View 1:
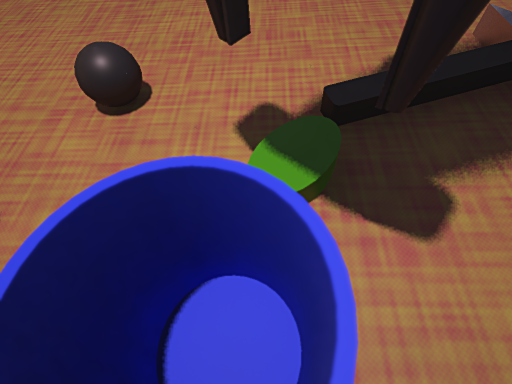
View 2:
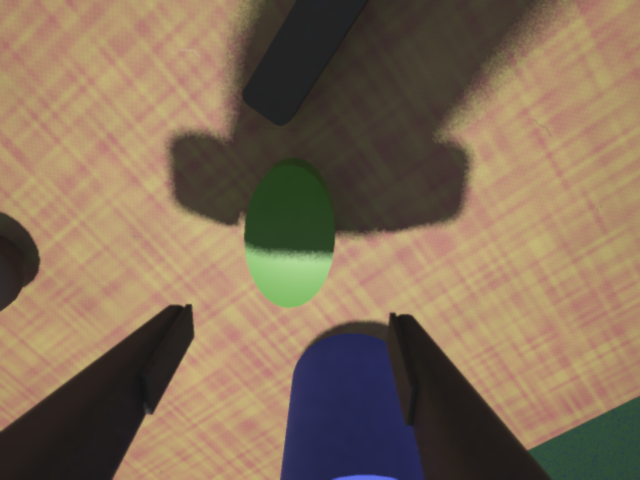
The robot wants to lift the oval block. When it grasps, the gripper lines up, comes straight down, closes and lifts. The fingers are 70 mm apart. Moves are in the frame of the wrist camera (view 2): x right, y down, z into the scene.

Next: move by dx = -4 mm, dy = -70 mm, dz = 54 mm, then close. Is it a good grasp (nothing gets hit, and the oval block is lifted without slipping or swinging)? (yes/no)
no

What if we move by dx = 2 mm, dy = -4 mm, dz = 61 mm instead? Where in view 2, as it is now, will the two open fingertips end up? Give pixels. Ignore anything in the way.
(233, 289) and (370, 294)

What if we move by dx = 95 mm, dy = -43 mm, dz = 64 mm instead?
(415, 213) and (550, 219)

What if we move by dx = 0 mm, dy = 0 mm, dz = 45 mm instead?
(223, 301) and (371, 307)

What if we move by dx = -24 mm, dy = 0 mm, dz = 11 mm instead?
(140, 314) and (320, 322)
